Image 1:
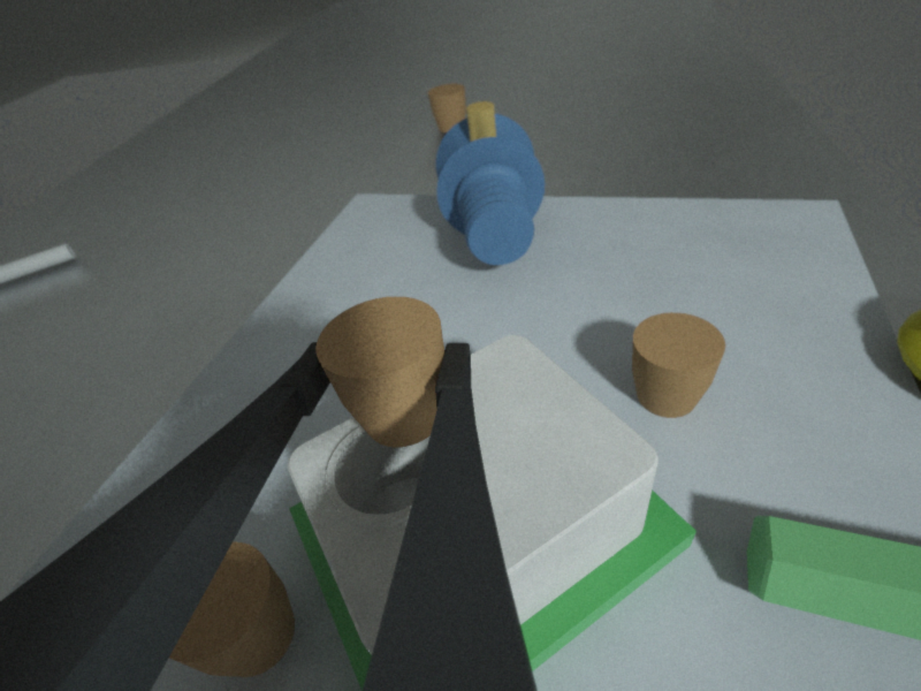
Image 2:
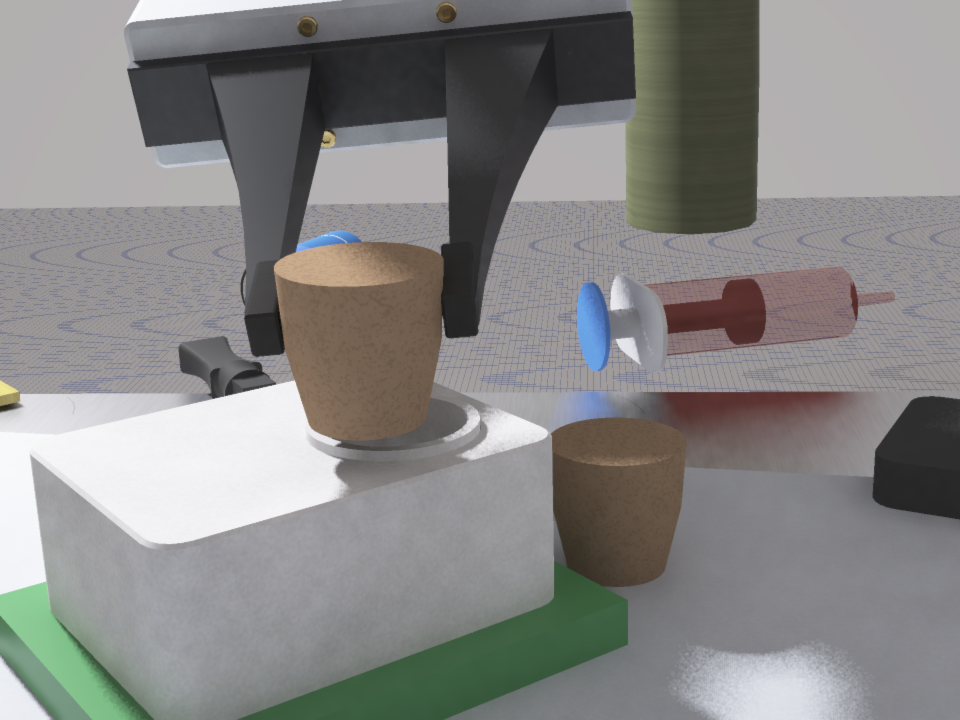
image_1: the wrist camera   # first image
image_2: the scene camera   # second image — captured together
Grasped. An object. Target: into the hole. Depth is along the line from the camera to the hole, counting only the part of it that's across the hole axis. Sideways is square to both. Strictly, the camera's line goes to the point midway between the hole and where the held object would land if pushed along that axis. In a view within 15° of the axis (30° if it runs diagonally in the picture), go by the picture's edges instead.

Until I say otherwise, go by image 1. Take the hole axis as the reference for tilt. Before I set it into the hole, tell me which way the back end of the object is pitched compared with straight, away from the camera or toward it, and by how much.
Away from the camera by 2°
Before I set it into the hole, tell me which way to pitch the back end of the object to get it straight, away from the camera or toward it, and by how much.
Toward the camera by 2°
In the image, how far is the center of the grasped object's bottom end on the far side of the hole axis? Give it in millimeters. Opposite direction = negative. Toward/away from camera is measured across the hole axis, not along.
+9.5
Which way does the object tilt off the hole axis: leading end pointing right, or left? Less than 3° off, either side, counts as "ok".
ok
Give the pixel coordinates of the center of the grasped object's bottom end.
[404, 415]
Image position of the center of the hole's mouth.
[388, 464]
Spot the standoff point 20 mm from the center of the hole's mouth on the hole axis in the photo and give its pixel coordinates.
[368, 416]
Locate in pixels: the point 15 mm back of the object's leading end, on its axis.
[392, 376]
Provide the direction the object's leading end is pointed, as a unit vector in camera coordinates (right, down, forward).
[0.13, 0.74, 0.66]
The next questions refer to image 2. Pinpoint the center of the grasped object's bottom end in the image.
[367, 418]
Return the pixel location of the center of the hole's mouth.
[392, 420]
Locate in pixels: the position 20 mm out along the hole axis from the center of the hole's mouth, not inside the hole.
[388, 319]
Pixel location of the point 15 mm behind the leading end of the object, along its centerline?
[363, 340]
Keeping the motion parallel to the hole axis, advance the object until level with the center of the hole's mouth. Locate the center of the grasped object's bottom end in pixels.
[369, 442]
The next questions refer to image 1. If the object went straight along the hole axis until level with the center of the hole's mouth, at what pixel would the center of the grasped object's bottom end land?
[408, 426]
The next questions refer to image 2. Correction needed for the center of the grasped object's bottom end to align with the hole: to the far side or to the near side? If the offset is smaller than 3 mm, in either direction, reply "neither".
far side
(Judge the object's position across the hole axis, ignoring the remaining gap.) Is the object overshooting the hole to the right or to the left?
left
